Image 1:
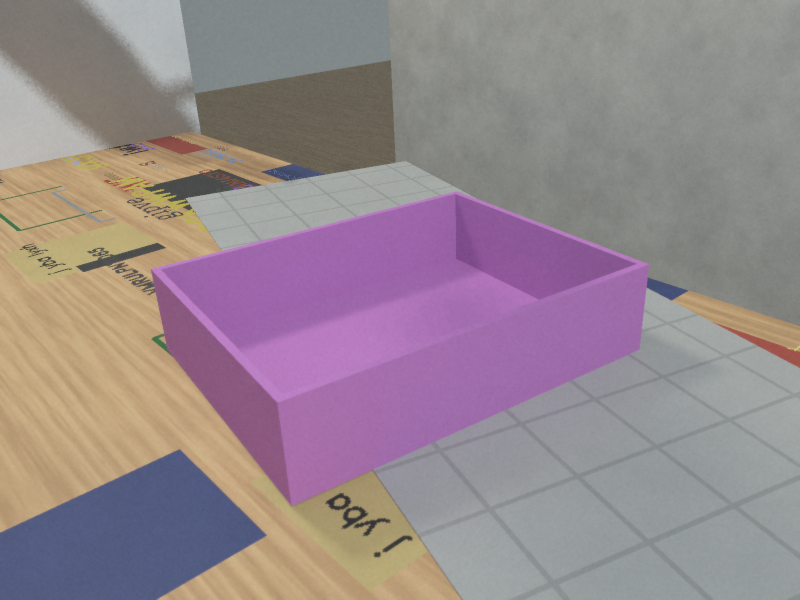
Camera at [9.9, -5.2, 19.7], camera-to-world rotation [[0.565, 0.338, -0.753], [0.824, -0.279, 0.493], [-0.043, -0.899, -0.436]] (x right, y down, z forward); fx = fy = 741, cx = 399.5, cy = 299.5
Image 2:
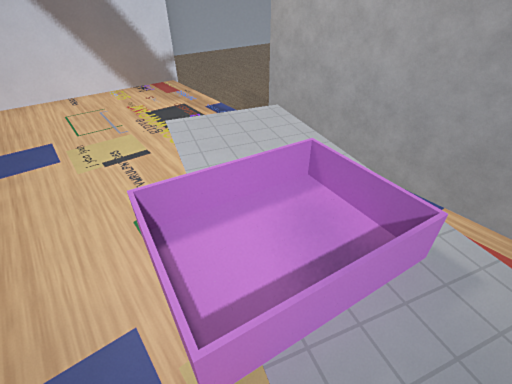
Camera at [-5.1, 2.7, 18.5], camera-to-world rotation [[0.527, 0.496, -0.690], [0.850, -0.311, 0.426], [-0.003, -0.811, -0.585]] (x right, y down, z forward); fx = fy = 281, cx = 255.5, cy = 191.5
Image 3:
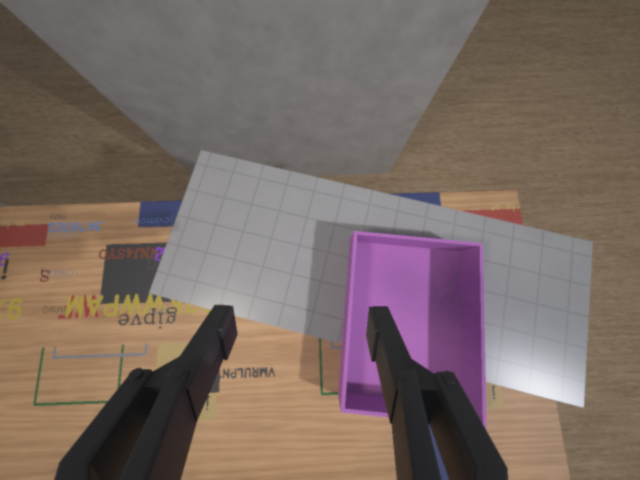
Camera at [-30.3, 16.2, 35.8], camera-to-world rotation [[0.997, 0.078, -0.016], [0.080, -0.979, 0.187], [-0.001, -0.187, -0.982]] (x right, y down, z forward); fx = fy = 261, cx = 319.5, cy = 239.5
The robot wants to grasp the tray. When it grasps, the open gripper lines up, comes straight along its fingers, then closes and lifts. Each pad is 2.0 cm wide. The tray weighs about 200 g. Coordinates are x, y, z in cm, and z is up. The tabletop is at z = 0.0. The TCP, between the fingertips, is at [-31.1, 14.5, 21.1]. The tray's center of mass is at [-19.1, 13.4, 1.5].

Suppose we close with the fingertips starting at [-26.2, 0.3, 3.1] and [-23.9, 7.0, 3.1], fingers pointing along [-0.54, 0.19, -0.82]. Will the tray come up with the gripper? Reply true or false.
true
